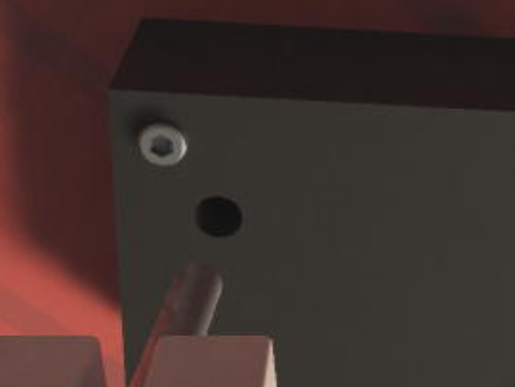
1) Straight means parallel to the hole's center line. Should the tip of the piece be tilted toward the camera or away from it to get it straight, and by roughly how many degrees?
Toward the camera, 10°
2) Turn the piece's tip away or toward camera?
toward
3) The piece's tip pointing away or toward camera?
away
